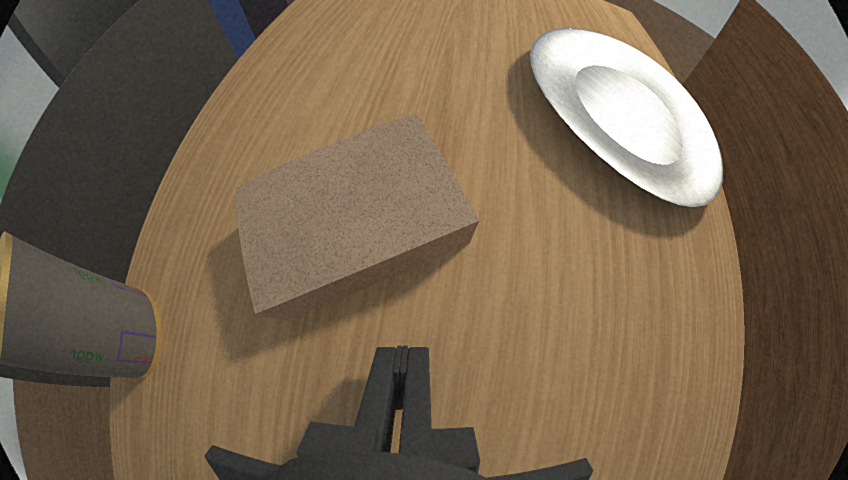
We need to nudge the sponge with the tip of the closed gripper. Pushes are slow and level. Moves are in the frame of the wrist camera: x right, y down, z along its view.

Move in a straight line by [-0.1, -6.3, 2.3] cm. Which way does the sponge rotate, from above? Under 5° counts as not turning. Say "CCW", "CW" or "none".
CCW

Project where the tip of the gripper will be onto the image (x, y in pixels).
[403, 224]

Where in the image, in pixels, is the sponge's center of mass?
[346, 214]

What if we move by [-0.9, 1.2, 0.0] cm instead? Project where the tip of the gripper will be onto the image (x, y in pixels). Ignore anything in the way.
[384, 386]
